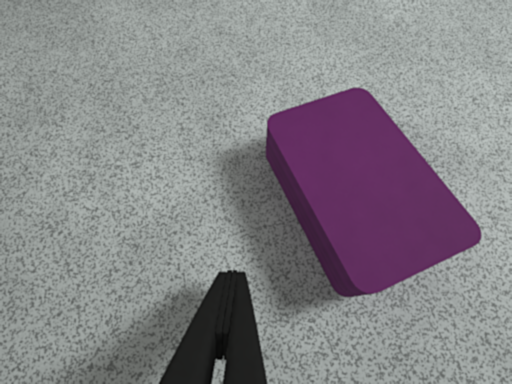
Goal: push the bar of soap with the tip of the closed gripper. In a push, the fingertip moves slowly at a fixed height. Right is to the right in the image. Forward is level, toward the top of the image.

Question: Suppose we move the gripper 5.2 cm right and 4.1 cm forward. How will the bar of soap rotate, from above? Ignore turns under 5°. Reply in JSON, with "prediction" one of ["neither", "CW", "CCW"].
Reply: {"prediction": "neither"}

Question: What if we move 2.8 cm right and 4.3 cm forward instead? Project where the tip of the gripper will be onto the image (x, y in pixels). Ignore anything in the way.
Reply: [292, 189]

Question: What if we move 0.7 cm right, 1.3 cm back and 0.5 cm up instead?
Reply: [249, 316]
